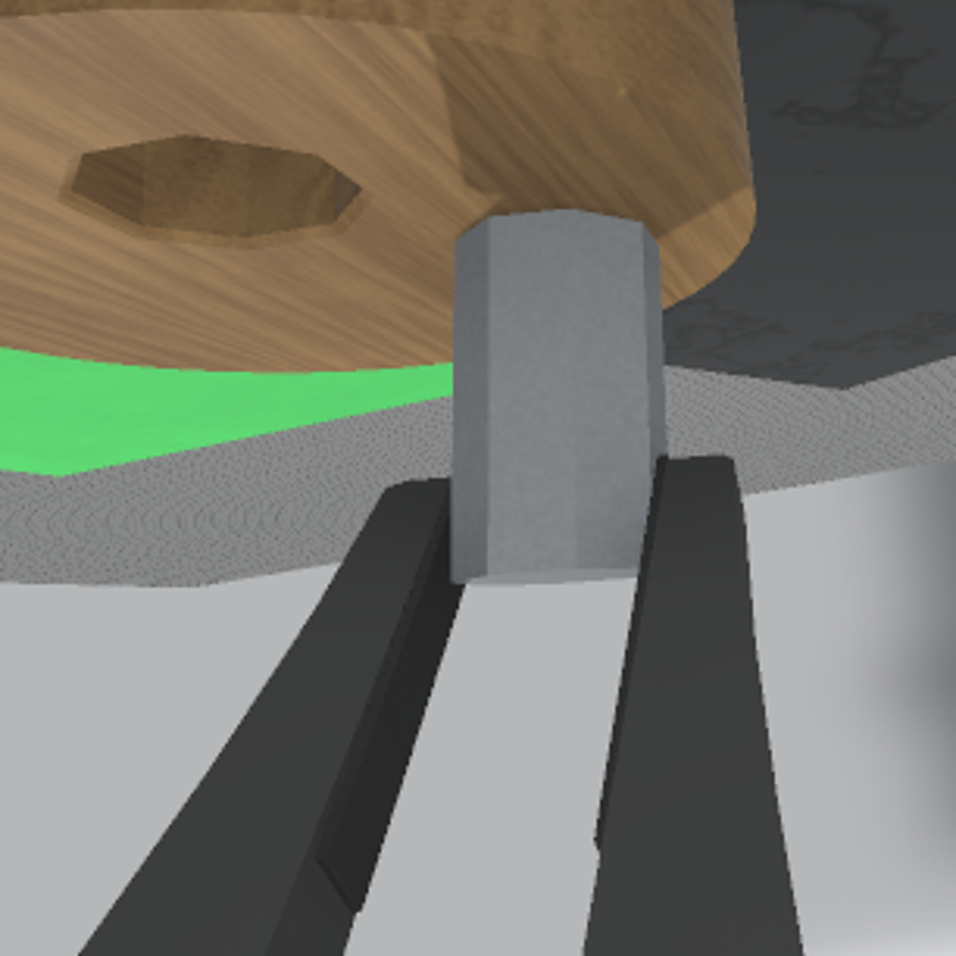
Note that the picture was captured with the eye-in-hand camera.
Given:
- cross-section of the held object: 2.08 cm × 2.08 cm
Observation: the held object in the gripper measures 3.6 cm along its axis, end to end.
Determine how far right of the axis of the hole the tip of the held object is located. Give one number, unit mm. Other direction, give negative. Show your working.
Tip at [559, 244], hole at [220, 198]
Gap along the axis ≈ 0.7 mm
Pushed straight in, it lands at [559, 238]
Its miss has a component of 335.2 px right
Scale that way ≈ 10.21 px/mm
Offset = 335.2 / 10.21 = 32.8 mm
Answer: 32.8

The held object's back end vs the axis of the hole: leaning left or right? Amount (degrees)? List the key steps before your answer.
Tip at [559, 244]
30 mm back along its center line: [563, 515]
If it were straight, that would be at [576, 513]
The difference has a component of 12.0 px left
At about 9.69 px/mm, that's 12.0 / 9.69 = 1.2 mm
Its back end leans asin(1.2 / 30) = 2° that way, so its tip points right
Answer: Left, 2°

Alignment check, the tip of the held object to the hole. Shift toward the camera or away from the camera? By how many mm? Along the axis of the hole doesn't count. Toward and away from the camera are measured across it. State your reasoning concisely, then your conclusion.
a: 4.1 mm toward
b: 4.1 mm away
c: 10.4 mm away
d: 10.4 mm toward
Tip at [559, 244], hole at [220, 198]
Gap along the axis ≈ 0.7 mm
Pushed straight in, it lands at [559, 238]
Its miss has a component of 38.0 px away from the camera
Scale that way ≈ 3.64 px/mm
Offset = 38.0 / 3.64 = 10.4 mm
Answer: d

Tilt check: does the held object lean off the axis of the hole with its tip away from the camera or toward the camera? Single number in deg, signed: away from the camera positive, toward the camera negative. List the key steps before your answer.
If it were straight, the held object would be seen about 69° from end-on
It's seen about 71° from end-on
Its back end leans 71 - 69 = 2° away from the camera, so its tip points toward the camera
Answer: -2
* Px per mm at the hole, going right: 11.6
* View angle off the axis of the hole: 67°
